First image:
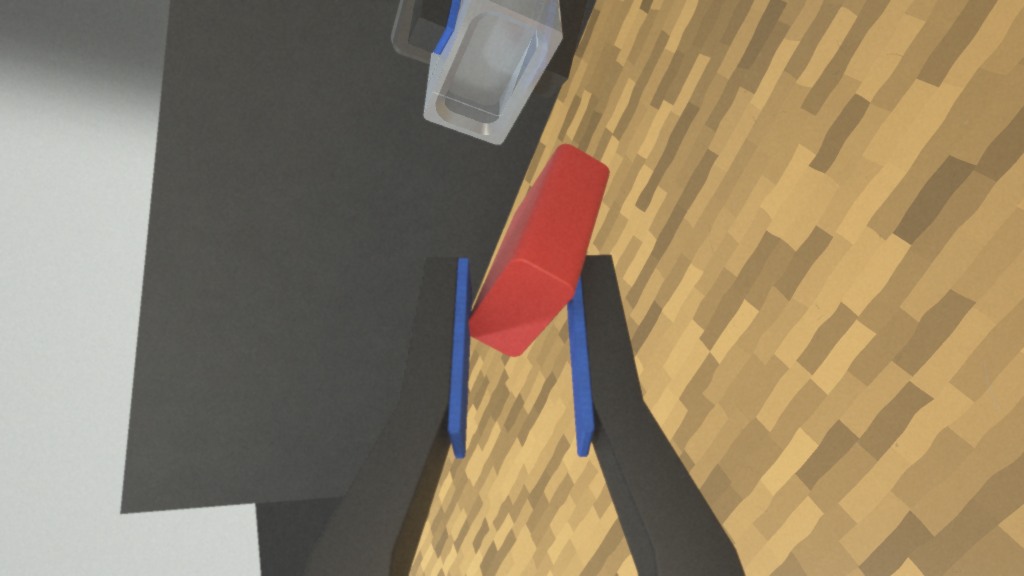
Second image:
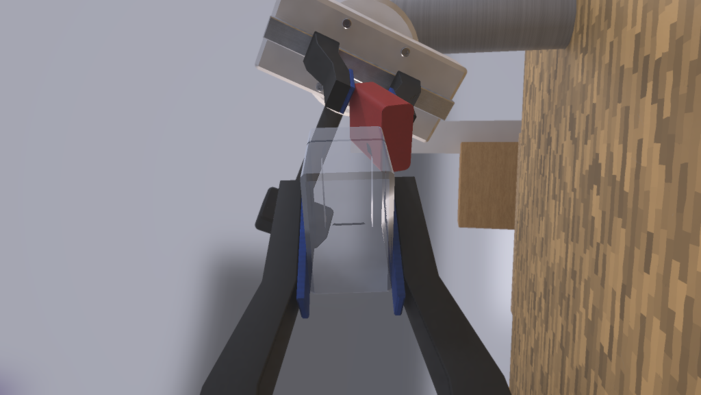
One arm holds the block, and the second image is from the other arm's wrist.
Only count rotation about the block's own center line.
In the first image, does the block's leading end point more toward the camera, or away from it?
Away

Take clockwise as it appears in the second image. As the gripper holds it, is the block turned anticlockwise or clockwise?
Anticlockwise

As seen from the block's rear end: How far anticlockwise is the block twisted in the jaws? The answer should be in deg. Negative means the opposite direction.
-26
